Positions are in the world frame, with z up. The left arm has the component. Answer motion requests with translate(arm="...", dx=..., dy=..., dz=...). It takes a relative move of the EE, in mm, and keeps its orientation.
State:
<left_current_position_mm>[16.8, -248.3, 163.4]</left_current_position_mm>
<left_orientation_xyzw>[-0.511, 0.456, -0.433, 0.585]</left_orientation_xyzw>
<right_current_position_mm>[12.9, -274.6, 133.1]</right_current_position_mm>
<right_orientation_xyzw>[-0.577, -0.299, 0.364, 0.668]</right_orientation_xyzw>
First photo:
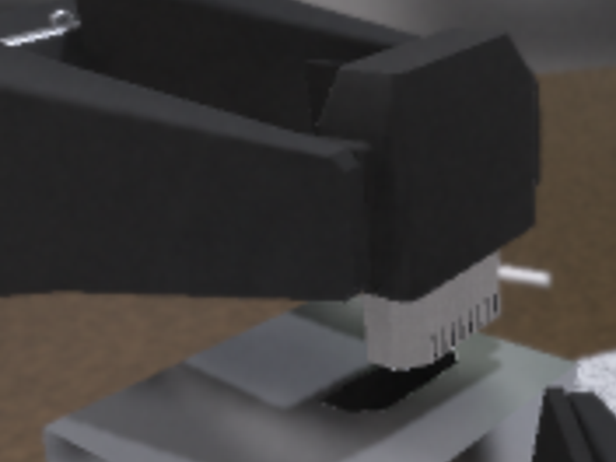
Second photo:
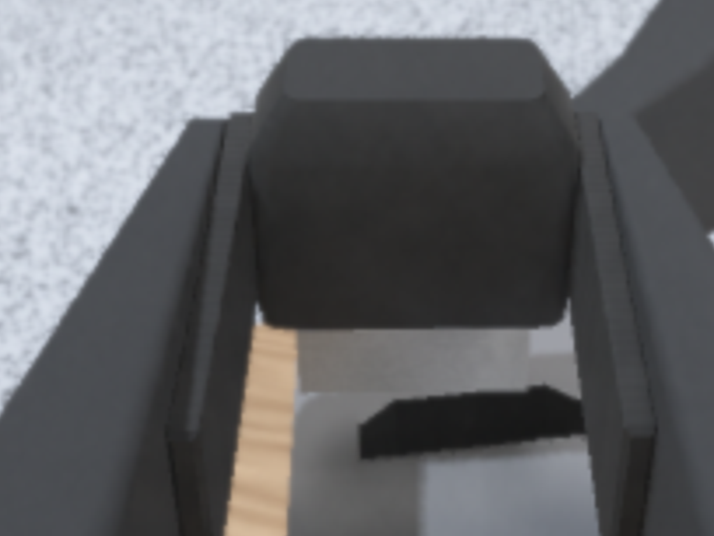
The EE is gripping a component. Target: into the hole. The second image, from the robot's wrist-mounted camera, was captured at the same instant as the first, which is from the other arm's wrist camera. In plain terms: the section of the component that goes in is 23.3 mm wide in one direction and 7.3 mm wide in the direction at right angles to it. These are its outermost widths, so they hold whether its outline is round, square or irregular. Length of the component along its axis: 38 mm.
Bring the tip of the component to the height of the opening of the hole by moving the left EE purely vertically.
translate(arm="left", dx=0.0, dy=0.0, dz=-5.2)
